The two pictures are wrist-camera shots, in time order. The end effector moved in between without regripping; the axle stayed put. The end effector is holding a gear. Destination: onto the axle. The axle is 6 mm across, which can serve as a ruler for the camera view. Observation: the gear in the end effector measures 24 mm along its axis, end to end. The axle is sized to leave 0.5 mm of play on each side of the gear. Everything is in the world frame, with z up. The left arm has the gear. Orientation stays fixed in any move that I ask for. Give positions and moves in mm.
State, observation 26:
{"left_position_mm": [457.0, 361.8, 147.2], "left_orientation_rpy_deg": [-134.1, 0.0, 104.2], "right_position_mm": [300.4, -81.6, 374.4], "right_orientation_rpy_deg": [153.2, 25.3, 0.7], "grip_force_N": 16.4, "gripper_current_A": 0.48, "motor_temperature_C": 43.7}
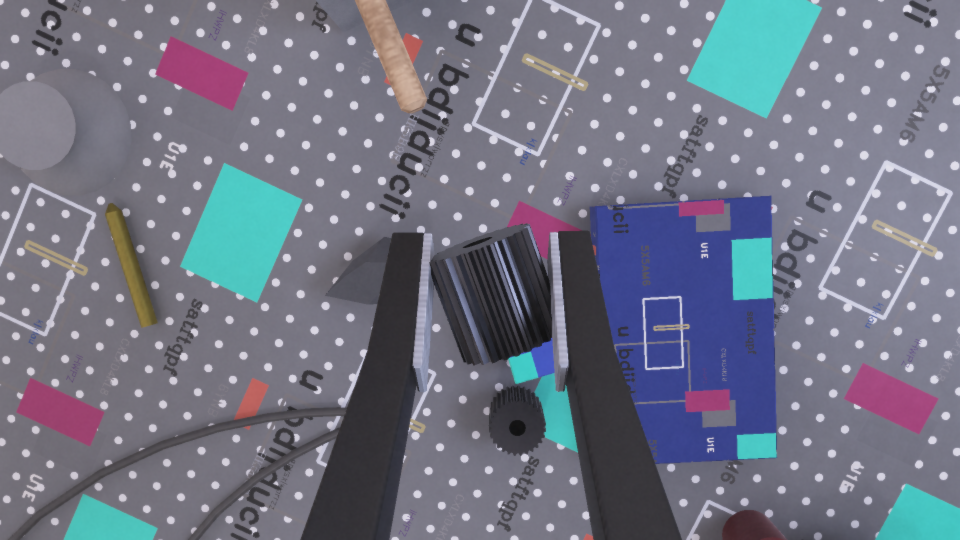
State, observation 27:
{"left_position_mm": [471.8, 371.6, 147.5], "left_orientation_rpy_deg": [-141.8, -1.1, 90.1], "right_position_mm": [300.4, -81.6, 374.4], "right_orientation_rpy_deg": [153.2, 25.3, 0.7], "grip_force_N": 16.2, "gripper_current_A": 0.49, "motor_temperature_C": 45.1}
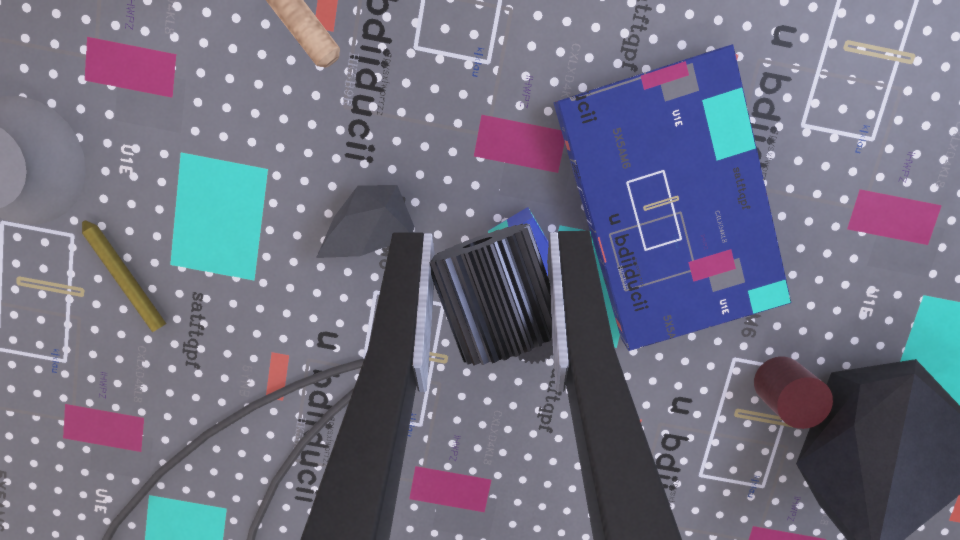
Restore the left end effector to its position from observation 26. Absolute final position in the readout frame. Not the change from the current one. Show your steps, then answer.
Now at [471.8, 371.6, 147.5]
Move by [-14.8, -9.8, -0.3]
x: 471.8 - 14.8 = 457.0
y: 371.6 - 9.8 = 361.8
z: 147.5 - 0.3 = 147.2
=> [457.0, 361.8, 147.2]
